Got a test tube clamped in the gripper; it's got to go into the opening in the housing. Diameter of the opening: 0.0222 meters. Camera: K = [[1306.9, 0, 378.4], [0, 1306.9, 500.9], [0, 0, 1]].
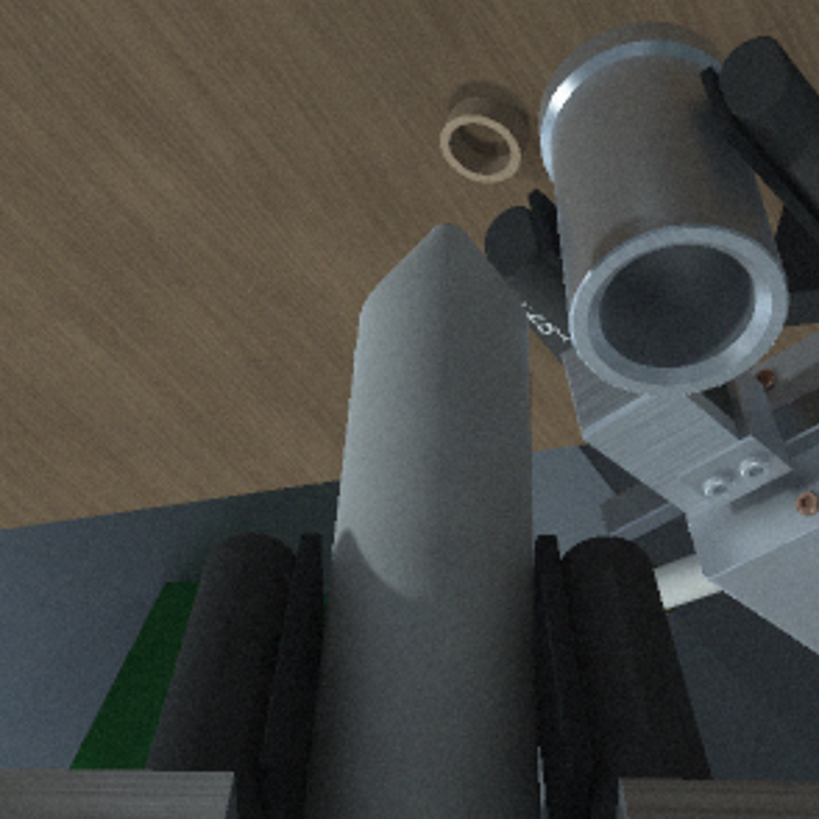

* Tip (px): (447, 239)
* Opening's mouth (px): (678, 316)
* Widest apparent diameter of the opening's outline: 160 px
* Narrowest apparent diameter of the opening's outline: 120 px
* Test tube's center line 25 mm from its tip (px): (442, 360)
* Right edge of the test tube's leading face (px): (467, 237)
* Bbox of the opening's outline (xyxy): [600, 252, 757, 375]
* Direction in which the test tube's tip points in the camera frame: [0.06, -0.73, 0.68]
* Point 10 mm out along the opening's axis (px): (687, 362)
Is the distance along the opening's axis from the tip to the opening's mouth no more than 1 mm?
Yes
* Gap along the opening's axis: 0.4 mm
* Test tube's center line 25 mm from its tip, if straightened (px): (448, 358)
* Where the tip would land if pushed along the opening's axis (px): (447, 238)
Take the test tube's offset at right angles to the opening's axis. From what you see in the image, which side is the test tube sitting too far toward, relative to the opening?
The left
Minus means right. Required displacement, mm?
-30.4 mm
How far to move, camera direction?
18.8 mm away from the camera.
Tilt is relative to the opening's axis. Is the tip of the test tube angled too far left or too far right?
Too far right
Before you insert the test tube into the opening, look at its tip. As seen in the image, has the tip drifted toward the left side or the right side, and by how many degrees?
The right side, 2 degrees
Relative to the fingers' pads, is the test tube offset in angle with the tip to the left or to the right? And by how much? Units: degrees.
2 deg right
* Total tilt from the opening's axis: 2 deg
